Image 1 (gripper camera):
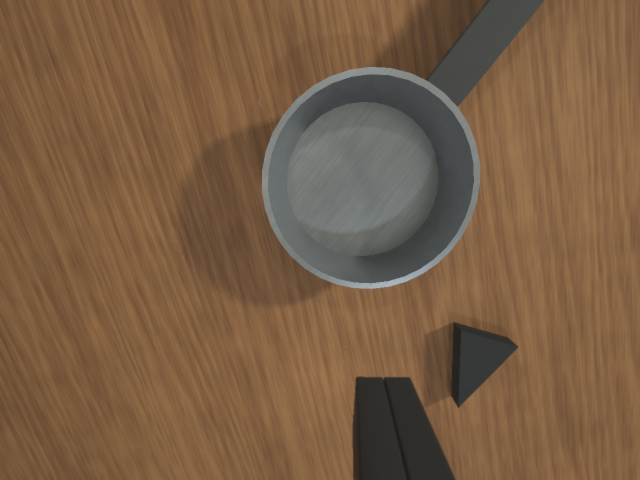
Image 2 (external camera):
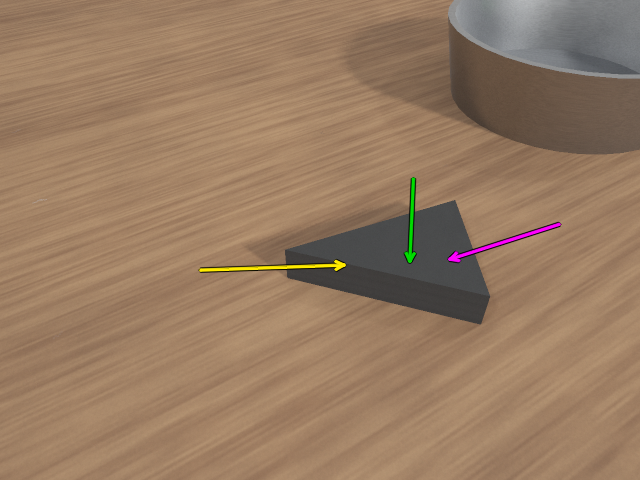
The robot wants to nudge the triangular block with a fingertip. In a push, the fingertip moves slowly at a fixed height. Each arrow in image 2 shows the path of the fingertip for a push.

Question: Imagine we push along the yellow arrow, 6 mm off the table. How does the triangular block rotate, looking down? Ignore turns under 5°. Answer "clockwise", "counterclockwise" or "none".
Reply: none
